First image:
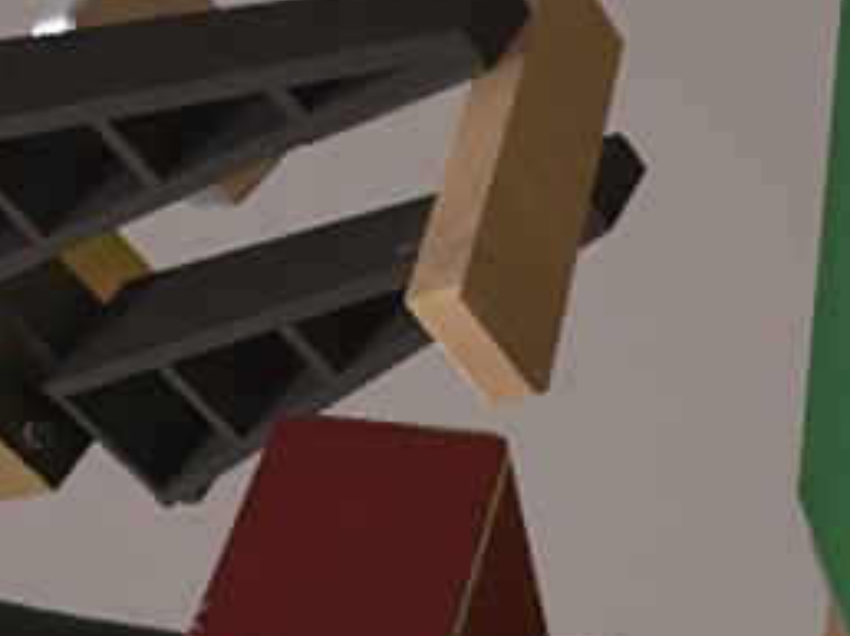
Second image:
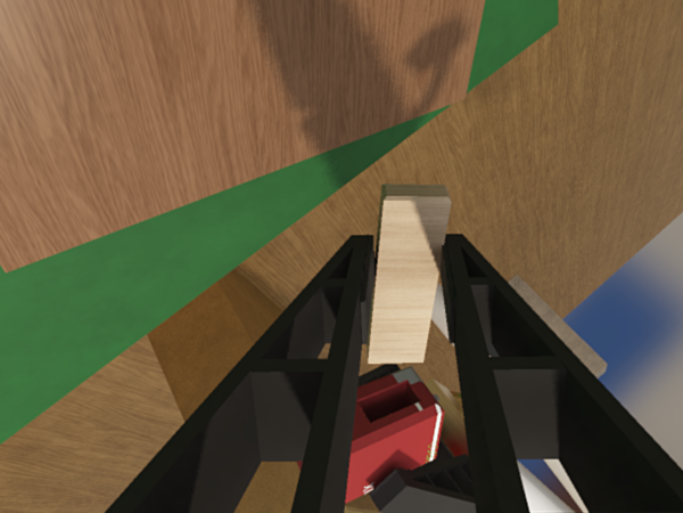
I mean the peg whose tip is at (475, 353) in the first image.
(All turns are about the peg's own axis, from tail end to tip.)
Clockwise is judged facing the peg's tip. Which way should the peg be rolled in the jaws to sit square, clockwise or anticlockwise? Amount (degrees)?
anticlockwise, 6.3 degrees

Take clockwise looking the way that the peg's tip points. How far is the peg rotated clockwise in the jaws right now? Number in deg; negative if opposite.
-6.3

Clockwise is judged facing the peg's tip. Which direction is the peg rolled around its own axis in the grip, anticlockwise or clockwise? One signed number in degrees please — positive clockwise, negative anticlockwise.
6.3

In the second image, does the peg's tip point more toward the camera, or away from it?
away
